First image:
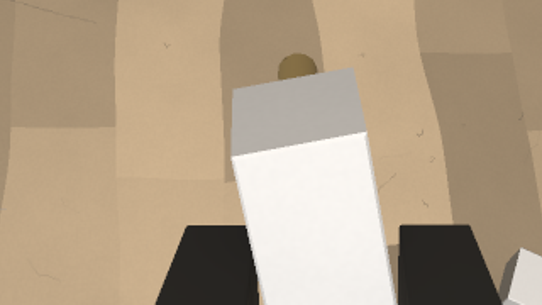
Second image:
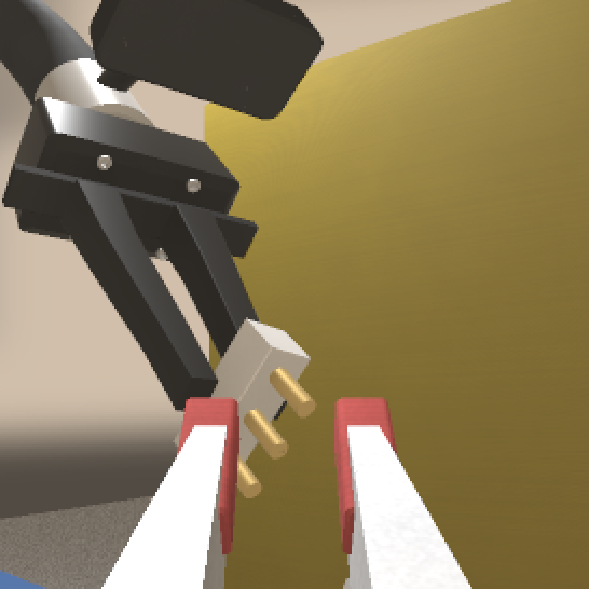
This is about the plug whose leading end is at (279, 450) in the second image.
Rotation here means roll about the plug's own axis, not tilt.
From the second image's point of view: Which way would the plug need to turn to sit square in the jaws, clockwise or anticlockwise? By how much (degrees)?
Anticlockwise, 9 degrees
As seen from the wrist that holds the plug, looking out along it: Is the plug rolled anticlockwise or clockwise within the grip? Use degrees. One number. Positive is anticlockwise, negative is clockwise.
9
